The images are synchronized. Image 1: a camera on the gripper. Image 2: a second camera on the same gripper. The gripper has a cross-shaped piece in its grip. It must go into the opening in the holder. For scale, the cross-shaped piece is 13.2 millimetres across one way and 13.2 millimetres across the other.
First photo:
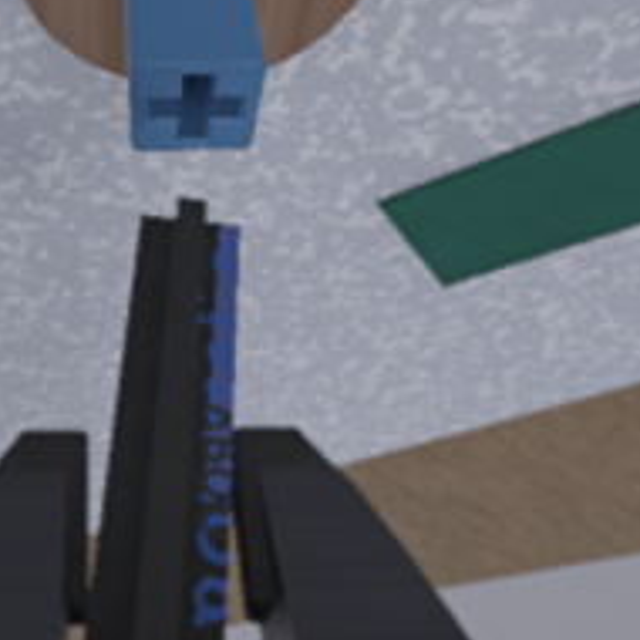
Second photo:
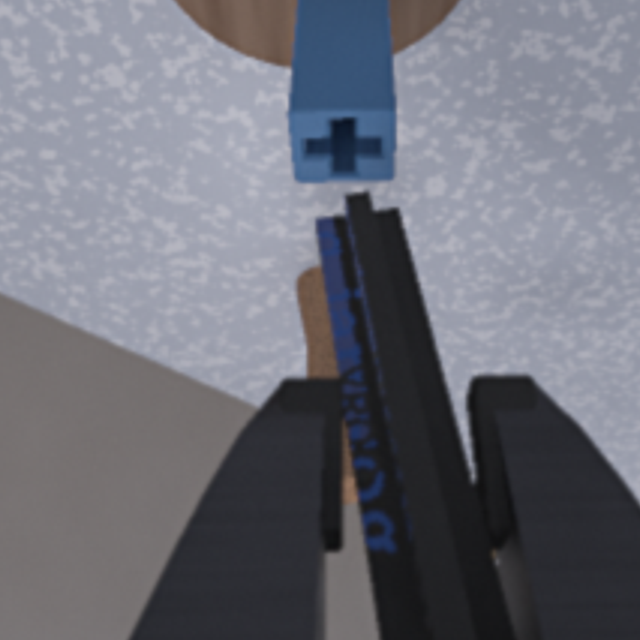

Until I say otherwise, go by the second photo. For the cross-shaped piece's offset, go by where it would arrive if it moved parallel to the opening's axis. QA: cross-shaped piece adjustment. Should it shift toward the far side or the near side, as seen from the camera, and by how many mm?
Far side, 3.1 mm
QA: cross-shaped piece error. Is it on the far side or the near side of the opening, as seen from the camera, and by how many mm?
Near side, 3.1 mm
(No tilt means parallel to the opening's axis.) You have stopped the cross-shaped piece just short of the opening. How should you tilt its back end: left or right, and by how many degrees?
Left, 8.8°
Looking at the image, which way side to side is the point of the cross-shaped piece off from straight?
Left
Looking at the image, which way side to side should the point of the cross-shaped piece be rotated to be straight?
Right
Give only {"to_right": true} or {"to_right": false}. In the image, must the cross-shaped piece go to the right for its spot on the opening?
{"to_right": false}
